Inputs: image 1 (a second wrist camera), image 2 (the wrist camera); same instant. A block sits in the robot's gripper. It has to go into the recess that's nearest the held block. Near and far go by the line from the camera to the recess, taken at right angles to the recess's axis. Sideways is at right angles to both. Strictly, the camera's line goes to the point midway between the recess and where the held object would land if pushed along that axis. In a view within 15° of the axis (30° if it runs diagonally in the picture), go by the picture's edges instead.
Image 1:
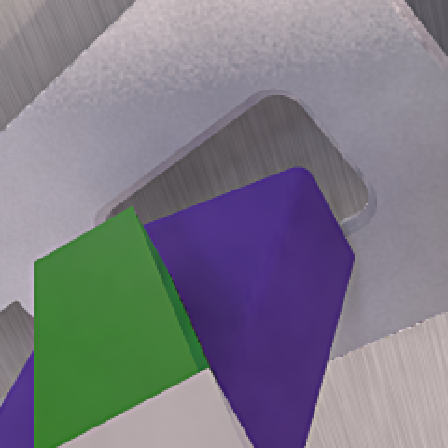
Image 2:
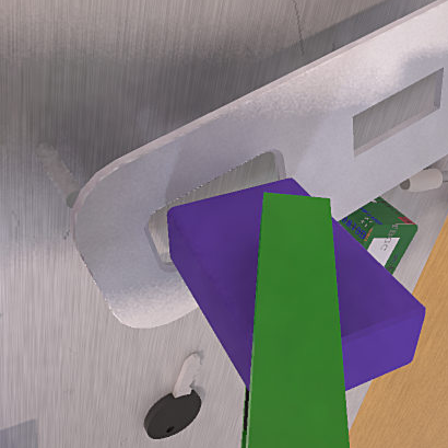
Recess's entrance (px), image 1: [222, 217]
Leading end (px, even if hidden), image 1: [217, 251]
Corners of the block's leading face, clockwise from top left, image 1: [97, 246], [303, 167], [351, 257], [147, 320]
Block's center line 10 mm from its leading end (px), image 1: [201, 289]
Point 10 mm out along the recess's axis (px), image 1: [199, 252]
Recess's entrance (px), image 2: [222, 211]
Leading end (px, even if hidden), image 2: [232, 216]
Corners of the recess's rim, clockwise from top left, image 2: [146, 220], [277, 149], [286, 204], [167, 273]
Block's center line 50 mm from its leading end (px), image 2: [328, 338]
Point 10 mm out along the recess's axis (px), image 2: [240, 230]
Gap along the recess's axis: 6 mm
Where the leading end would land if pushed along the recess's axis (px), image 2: [221, 205]
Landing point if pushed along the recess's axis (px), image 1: [231, 229]

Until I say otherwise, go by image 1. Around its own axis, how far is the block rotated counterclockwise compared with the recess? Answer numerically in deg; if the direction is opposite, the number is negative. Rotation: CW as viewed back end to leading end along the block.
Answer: -13.7

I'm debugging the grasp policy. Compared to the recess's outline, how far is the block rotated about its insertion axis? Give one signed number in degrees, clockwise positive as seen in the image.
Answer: 13.7°

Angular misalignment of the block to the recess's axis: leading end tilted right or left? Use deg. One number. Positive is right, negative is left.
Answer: -5.9

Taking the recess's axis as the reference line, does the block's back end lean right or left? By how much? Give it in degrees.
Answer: Right, 5.9°

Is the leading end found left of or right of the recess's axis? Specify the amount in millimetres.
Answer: Right, 2 mm

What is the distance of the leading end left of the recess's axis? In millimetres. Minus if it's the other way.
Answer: -2

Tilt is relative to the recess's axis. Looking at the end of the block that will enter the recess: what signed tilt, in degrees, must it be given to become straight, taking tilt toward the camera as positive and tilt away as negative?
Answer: 3.4°

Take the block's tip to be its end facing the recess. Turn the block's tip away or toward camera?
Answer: toward

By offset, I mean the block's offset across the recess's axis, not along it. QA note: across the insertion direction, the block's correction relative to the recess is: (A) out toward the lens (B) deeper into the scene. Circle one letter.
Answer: A

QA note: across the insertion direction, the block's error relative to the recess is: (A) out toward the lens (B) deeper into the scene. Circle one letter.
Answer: B

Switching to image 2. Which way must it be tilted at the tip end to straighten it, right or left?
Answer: left

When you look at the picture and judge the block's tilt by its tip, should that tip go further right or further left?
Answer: The tip should go further left.
